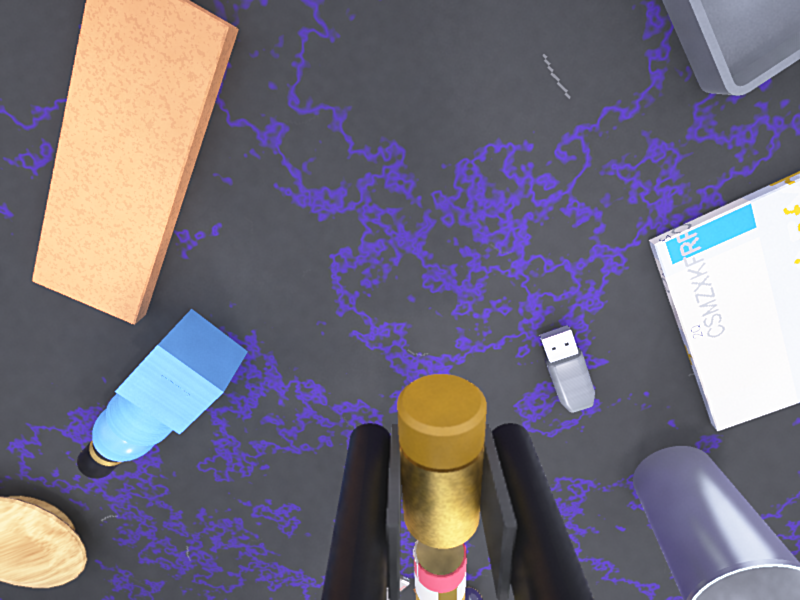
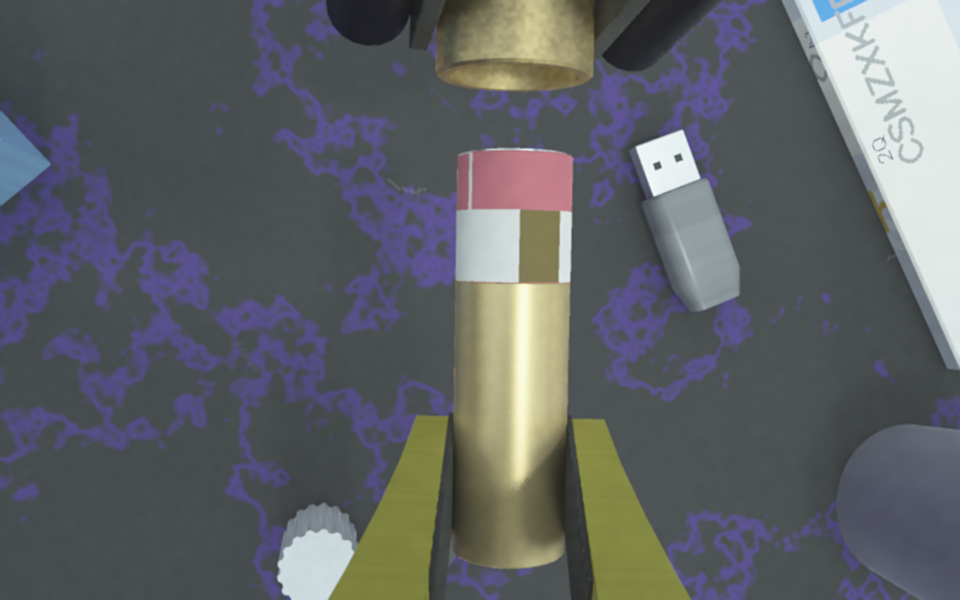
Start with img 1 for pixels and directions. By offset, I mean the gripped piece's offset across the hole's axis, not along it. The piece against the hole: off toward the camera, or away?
toward the camera
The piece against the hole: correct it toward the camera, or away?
away
